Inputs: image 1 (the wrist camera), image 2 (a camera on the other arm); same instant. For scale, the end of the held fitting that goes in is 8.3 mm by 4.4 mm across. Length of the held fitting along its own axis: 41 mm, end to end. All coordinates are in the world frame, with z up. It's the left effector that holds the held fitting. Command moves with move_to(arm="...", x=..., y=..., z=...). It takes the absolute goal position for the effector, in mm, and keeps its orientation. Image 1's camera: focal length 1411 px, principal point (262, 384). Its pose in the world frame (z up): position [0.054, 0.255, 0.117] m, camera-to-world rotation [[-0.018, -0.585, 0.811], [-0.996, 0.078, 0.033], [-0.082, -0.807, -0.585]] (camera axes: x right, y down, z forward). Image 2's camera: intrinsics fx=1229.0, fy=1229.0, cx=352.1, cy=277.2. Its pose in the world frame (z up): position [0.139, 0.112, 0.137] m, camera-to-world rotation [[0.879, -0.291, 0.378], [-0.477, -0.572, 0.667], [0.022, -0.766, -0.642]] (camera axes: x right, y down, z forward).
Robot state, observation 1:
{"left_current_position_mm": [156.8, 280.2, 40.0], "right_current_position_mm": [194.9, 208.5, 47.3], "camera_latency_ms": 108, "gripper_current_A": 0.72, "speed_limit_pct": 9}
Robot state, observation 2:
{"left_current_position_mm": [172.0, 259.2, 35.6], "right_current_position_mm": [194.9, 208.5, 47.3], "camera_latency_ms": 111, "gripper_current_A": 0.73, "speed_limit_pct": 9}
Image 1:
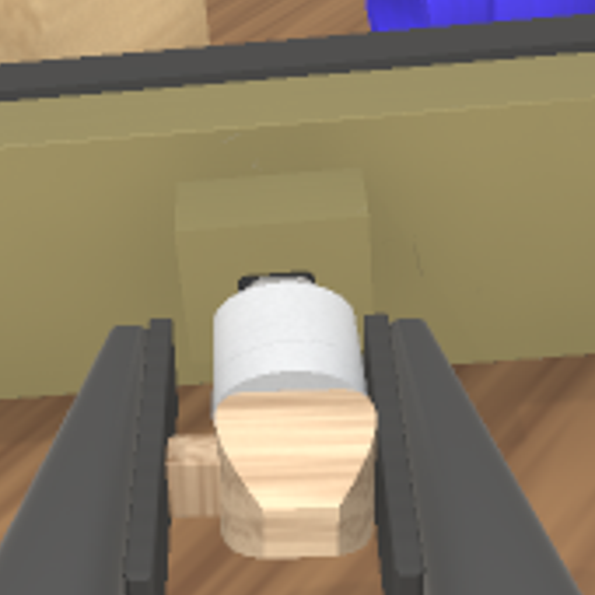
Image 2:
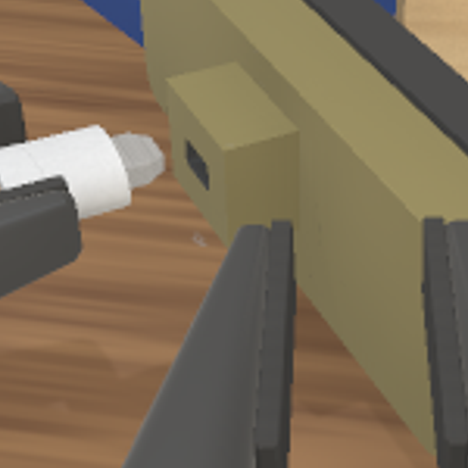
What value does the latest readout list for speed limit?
9%
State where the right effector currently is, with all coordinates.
[194.9, 208.5, 47.3]
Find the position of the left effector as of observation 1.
[156.8, 280.2, 40.0]
